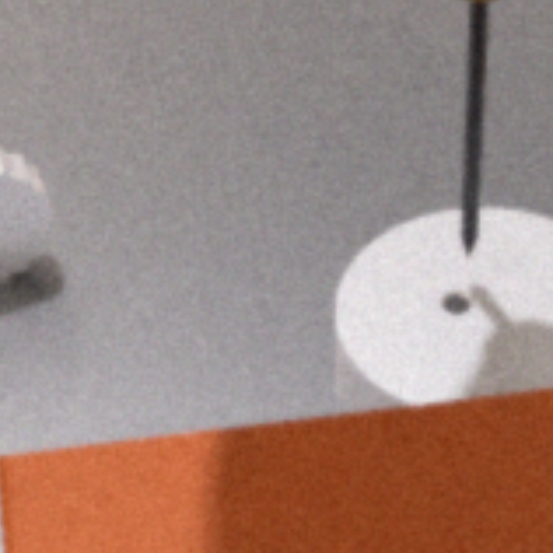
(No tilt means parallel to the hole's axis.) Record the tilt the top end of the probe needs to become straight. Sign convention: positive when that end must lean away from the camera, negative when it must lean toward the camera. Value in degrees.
-2°
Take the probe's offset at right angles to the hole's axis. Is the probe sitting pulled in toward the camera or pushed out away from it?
Pushed out away from the camera, 3.7 mm.
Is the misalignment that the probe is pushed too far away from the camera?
Yes
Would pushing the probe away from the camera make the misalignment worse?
Yes
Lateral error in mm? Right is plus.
1.2 mm
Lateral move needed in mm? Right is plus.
-1.2 mm
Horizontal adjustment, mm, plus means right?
-1.2 mm
